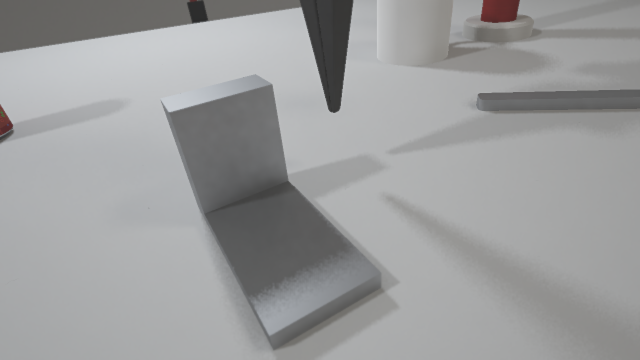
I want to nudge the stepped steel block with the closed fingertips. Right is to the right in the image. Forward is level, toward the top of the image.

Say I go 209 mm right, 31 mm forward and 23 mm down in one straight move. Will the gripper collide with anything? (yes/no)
no
